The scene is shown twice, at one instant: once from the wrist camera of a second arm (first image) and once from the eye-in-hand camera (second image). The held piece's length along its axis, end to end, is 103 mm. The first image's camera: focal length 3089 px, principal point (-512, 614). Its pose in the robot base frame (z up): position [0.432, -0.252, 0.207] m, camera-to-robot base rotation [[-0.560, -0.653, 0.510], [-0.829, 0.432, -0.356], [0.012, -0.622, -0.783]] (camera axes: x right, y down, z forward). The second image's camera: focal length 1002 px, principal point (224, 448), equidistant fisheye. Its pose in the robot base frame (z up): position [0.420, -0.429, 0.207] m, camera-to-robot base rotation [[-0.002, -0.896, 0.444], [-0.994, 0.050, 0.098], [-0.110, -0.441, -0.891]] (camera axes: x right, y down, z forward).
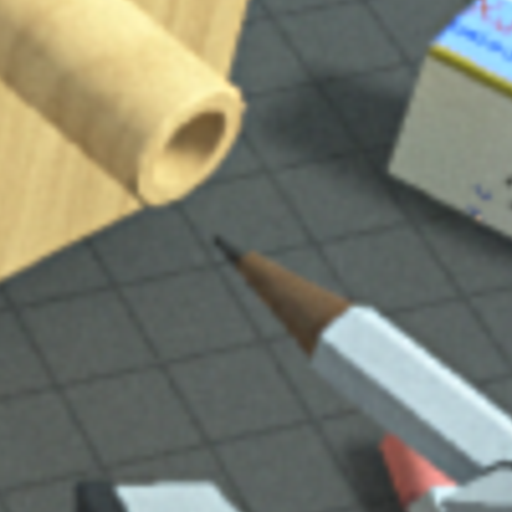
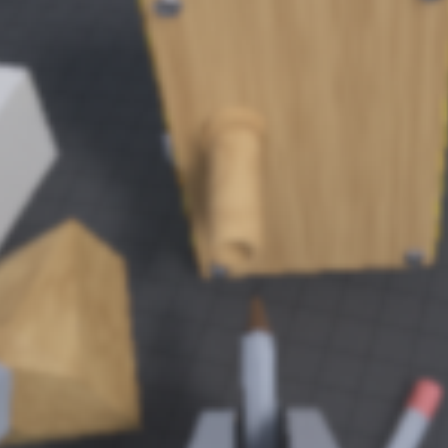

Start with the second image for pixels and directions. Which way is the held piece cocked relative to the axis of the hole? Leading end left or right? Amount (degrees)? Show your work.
Leading end at (256, 287)
30 mm back along its center line: (259, 396)
If it were straight, that would be at (258, 399)
The difference has a component of 1.2 px right
At about 4.6 px/mm, that's 1.2 / 4.6 = 0.3 mm
Its back end leans asin(0.3 / 30) = 1° that way, so its leading end points left
Answer: 1 degree left

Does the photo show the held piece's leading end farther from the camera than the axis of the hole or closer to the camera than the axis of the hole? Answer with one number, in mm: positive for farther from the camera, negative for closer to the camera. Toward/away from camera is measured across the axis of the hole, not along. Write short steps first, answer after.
The second image: leading end at (256, 287), hole at (235, 253)
The first image: leading end at (215, 237), hole at (190, 148)
Let g be the gap along the axis, d the offset away from the second image's camera, and s the offset to the right in the second image
s ≈ 4.6 mm
In the second image it looks 8.0 mm out along the axis: 0.79 g + 0.61 d - 0.01 s = 8.0
In the first image it looks 4.4 mm across the axis (down is positive): 0.72 d - 0.69 s = 4.4
Solving: g = 2.1 mm, d = 10.5 mm
Answer: 10.5

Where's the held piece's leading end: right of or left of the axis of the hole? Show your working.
Leading end at (256, 287), hole at (235, 253)
Gap along the axis ≈ 2.2 mm
Pushed straight in, it lands at (255, 279)
Its miss has a component of 19.8 px right
Scale that way ≈ 4.35 px/mm
Offset = 19.8 / 4.35 = 4.6 mm
Answer: right

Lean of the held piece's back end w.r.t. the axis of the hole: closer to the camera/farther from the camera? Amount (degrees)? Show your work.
If it were straight, the held piece would be seen about 54° from end-on
It's seen about 52° from end-on
Its back end leans 54 - 52 = 2° closer to the camera, so its leading end points farther from the camera
Answer: 2 degrees closer

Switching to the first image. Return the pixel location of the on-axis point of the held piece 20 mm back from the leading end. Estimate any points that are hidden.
(380, 370)

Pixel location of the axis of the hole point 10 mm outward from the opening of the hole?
(271, 217)

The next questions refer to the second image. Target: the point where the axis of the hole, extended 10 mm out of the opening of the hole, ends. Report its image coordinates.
(235, 288)

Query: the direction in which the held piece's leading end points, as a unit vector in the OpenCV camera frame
[-0.01, -0.88, 0.48]

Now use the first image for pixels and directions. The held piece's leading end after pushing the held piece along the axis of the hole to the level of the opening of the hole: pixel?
(198, 222)

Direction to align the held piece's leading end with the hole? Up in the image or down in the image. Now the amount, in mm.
4.3 mm up

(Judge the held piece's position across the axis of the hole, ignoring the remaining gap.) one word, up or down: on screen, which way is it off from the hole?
down
